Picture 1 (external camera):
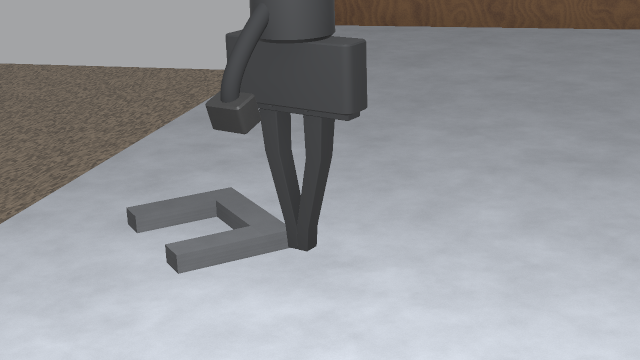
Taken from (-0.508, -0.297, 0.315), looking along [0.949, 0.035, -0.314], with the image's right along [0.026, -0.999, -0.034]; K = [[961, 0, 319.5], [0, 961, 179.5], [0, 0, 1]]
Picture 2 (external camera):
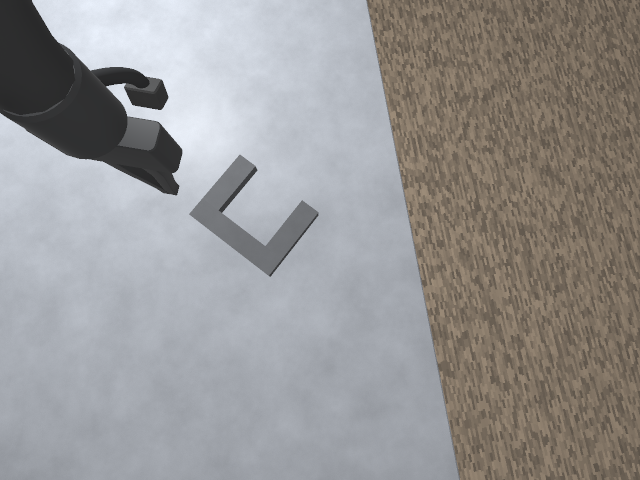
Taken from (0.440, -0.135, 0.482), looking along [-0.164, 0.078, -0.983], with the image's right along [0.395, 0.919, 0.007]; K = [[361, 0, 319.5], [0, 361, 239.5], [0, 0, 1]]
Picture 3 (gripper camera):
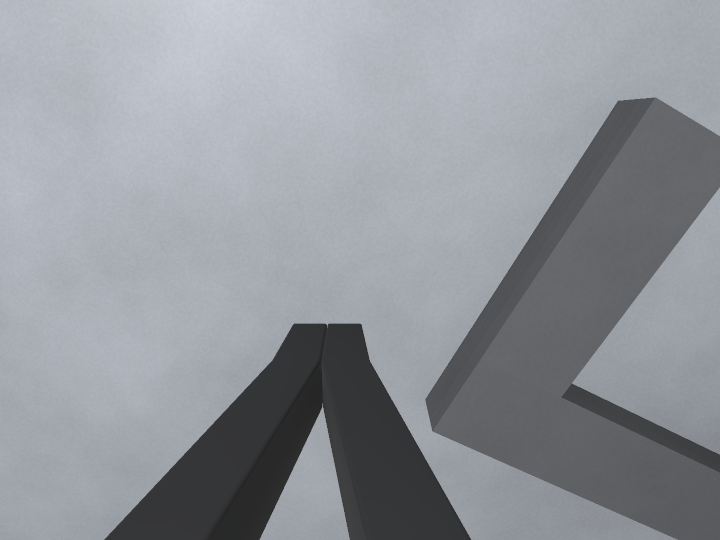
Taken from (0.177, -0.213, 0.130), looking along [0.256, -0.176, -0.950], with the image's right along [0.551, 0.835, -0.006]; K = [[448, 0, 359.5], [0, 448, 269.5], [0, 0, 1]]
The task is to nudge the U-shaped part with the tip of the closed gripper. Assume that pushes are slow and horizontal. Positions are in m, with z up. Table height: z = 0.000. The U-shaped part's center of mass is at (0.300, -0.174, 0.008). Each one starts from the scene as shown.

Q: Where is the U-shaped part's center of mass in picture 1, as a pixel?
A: (218, 224)

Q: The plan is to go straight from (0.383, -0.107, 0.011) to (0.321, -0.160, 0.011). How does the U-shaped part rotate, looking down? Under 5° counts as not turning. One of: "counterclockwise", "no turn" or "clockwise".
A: no turn

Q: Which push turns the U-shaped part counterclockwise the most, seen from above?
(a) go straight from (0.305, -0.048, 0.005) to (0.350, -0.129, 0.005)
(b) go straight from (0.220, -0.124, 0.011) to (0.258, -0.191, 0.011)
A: (b)

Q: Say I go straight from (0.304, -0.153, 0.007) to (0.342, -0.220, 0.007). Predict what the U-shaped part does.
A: It slides, and turns clockwise by about 15° (seen from above).

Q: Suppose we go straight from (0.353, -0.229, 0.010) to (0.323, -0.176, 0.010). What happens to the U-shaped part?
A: It slides, and turns counterclockwise by about 20° (seen from above).

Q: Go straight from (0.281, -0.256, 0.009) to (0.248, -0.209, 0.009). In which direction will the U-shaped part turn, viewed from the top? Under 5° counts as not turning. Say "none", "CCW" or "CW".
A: CW
